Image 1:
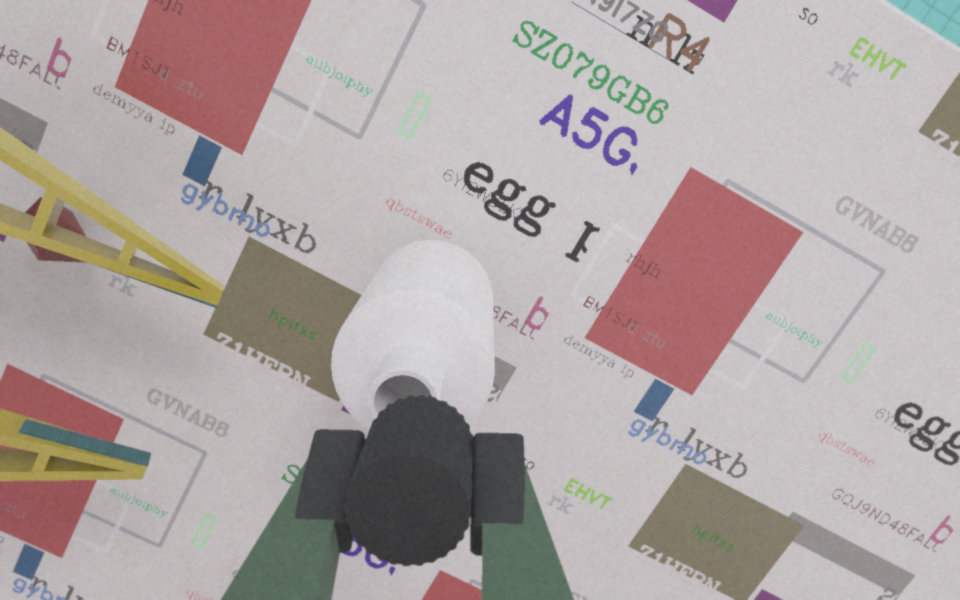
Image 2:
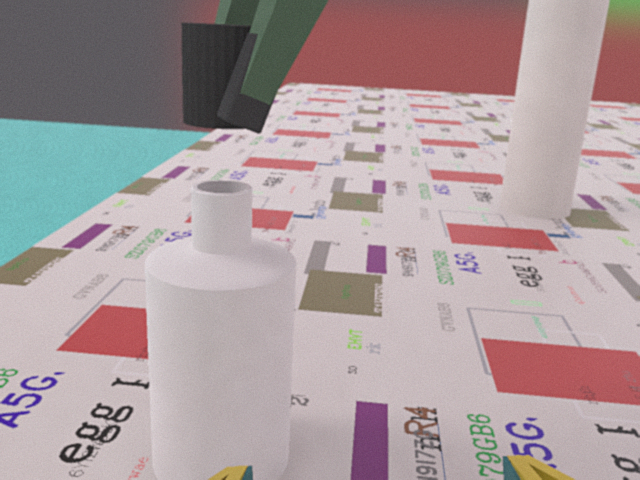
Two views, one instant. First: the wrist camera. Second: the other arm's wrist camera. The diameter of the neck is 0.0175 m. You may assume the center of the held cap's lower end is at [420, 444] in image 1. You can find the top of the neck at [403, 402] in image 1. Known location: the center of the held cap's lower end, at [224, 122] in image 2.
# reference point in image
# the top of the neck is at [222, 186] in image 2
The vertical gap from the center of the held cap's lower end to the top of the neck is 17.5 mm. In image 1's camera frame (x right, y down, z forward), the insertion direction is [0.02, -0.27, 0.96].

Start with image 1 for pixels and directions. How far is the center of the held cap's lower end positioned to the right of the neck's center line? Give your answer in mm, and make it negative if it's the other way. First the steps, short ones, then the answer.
Leading end at [420, 444], neck at [403, 402]
Gap along the axis ≈ 17.5 mm
Pushed straight on, it lands at [427, 411]
Its miss has a component of 25.2 px right
Scale that way ≈ 4.11 px/mm
Offset = 25.2 / 4.11 = 6.1 mm
Final answer: 6.1

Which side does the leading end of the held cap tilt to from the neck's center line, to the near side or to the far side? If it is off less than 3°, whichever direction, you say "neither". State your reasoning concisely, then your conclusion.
If it were straight, the held cap would be seen about 27° from end-on
It's seen about 27° from end-on
Its tail end leans 27 - 27 = 0°
Final answer: neither

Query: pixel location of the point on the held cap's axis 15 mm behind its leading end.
[413, 478]

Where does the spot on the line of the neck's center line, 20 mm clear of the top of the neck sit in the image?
[392, 440]

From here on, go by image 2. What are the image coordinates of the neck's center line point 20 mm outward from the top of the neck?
[222, 117]

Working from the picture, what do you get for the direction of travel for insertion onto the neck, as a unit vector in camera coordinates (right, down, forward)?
[-0.05, 0.95, 0.31]

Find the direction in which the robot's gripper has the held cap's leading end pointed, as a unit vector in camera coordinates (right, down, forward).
[-0.05, 0.95, 0.31]

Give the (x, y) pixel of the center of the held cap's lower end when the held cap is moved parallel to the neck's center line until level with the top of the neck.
[224, 181]
